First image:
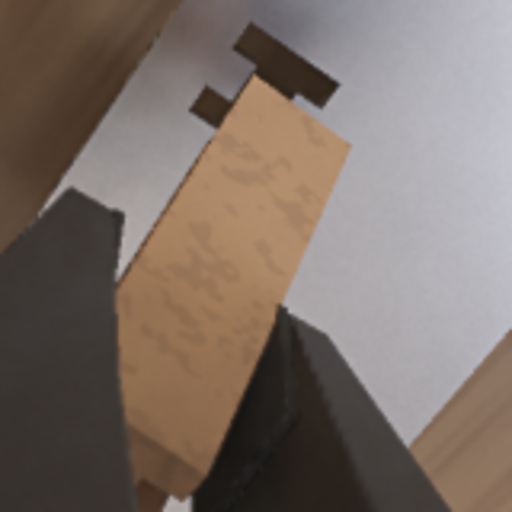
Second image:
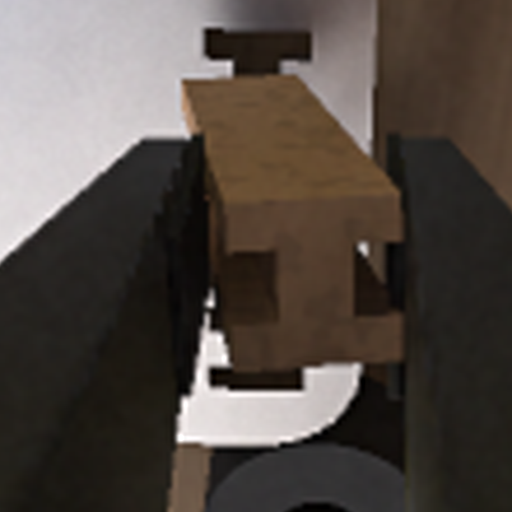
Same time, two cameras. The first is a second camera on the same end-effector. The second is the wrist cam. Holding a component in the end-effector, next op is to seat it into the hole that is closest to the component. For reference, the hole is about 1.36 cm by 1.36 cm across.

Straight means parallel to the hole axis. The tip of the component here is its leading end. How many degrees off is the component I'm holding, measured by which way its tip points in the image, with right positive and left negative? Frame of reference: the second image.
-7°
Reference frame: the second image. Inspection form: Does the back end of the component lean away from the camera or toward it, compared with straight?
The back end leans 14° toward the camera.
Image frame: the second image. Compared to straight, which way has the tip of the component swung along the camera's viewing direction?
Away from the camera
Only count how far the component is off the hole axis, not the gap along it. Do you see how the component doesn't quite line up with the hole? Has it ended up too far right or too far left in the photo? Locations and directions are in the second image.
It's ended up too far left.
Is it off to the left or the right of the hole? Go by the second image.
left
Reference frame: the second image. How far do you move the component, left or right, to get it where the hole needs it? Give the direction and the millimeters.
0.8 mm right
